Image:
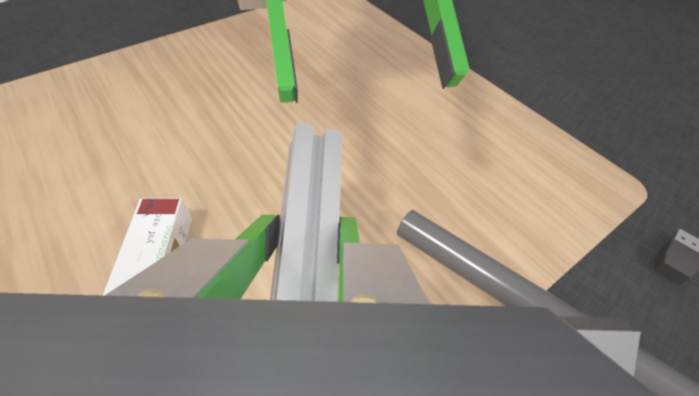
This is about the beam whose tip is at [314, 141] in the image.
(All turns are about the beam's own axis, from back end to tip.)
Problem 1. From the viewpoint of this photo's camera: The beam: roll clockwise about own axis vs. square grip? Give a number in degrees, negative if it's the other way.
16
